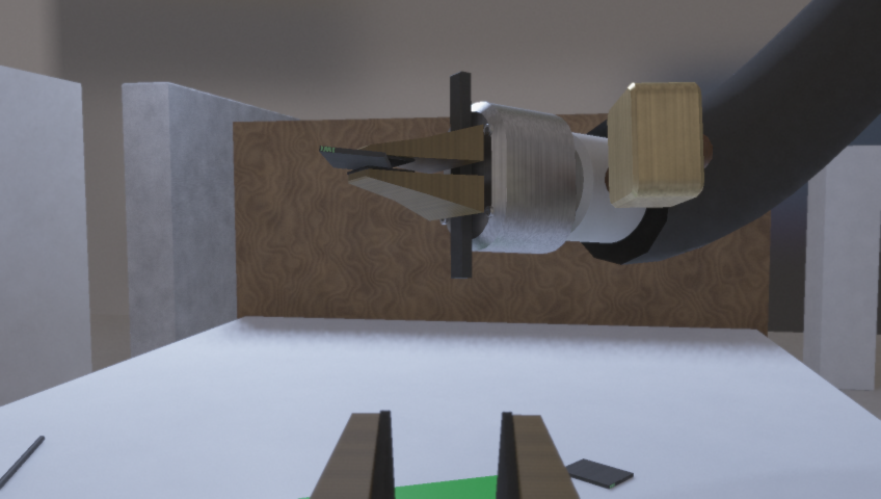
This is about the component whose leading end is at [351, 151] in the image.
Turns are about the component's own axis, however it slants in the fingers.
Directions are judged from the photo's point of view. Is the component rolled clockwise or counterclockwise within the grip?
Clockwise

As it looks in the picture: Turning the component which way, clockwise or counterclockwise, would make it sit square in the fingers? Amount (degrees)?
6° counterclockwise

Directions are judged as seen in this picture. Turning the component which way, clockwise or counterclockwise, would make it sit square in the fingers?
Counterclockwise
